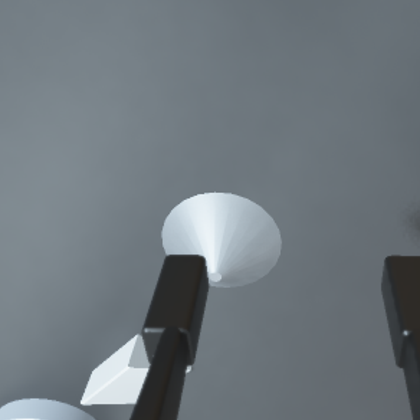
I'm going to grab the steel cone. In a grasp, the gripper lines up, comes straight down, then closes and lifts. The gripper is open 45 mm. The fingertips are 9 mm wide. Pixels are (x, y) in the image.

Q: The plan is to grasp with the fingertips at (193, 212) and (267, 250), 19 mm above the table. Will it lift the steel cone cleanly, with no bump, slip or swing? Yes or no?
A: No
